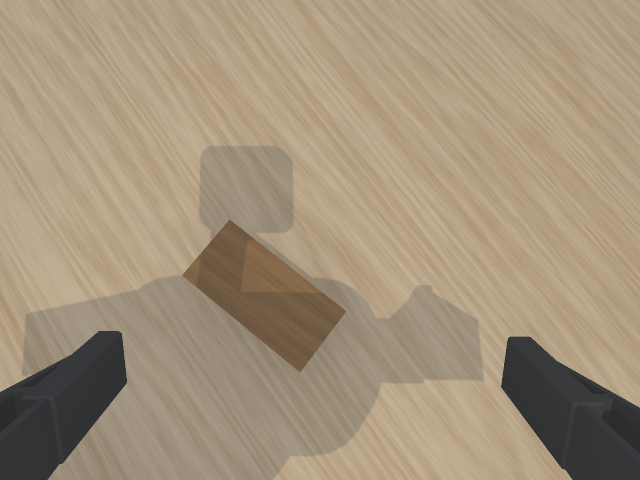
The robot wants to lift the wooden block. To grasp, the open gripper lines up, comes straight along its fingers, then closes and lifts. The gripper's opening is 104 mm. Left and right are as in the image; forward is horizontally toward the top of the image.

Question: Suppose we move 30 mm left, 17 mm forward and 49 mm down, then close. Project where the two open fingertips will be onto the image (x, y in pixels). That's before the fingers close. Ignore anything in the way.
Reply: (110, 302) and (369, 305)

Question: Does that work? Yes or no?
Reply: Yes
